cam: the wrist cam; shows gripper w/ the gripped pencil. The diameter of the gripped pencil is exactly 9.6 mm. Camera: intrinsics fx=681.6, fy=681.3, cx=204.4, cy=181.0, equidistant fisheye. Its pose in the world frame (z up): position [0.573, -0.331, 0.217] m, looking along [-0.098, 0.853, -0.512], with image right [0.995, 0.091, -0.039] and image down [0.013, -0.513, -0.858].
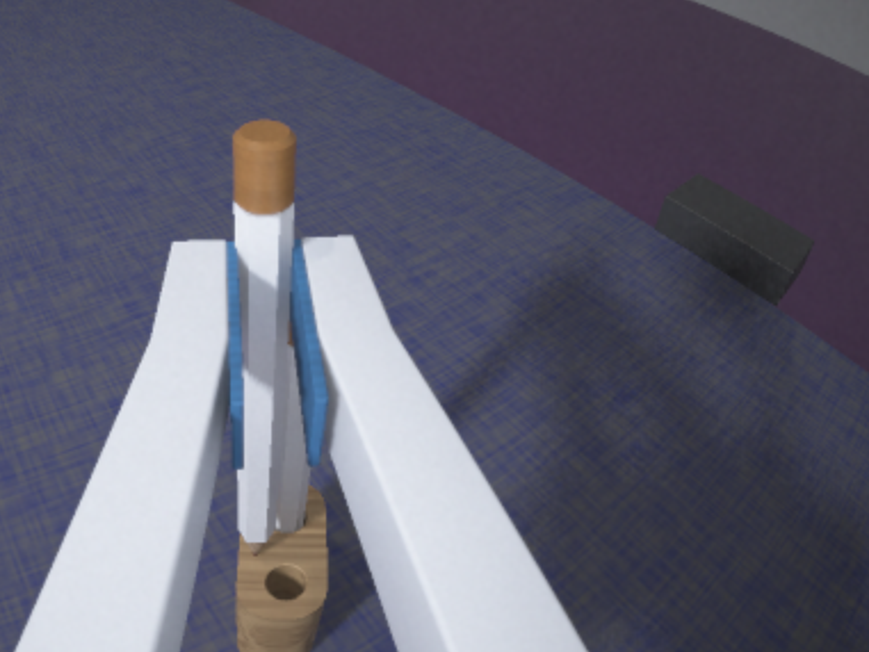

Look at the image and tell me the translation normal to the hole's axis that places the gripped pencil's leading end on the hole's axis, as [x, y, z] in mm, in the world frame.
[8.6, -7.9, 0.0]

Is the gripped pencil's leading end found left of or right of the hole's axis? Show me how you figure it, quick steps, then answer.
Lower end at (255, 554), hole at (286, 581)
Gap along the axis ≈ 1.2 mm
Pushed straight in, it lands at (255, 556)
Its miss has a component of 32.6 px left
Scale that way ≈ 3.68 px/mm
Offset = 32.6 / 3.68 = 8.9 mm
=> left

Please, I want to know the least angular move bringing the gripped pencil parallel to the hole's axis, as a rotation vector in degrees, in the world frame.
[0, 0, 0]

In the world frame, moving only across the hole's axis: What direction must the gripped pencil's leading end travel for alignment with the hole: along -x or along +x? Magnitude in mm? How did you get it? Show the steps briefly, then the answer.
Move right ≈ 8.9 mm, along [1.00, -0.04, 0.00]
Move farther from the camera ≈ -7.6 mm, along [0.04, 1.00, 0.00]
x: 8.9 × 1.0 + -7.6 × 0.04 = 8.6 mm
=> +x, 8.6 mm

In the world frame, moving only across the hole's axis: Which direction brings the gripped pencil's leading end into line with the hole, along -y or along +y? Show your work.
Move right ≈ 8.9 mm, along [1.00, -0.04, 0.00]
Move farther from the camera ≈ -7.6 mm, along [0.04, 1.00, 0.00]
y: 8.9 × -0.04 + -7.6 × 1.0 = -8.0 mm
=> -y

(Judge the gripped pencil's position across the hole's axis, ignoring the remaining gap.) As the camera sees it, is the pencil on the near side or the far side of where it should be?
the far side

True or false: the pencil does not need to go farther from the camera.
True
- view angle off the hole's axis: 26°
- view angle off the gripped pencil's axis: 28°
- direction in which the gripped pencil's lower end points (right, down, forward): [0.04, 0.86, 0.51]
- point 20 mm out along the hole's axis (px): (290, 548)
